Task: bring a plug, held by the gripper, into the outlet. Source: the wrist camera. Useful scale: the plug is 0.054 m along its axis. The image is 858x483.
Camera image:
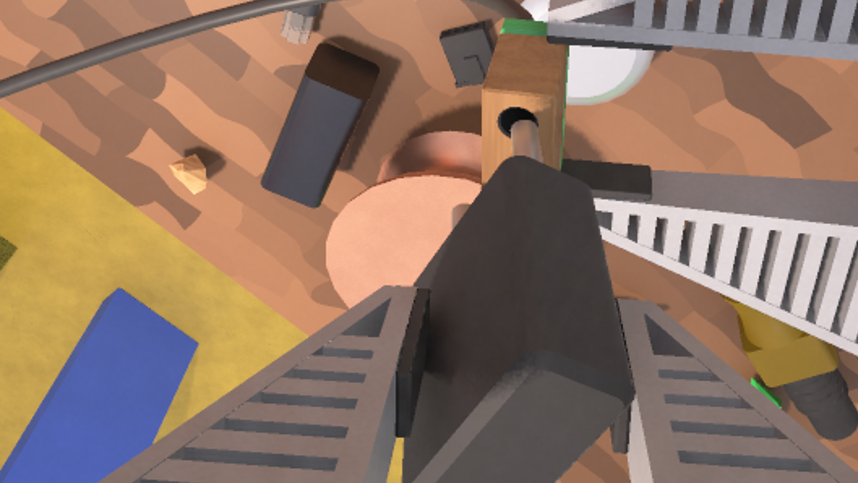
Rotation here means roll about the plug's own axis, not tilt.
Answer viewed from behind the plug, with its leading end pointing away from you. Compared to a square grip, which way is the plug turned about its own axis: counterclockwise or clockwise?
clockwise
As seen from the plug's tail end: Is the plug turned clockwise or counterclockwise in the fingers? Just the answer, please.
clockwise
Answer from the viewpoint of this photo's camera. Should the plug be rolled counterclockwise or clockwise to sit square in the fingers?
counterclockwise
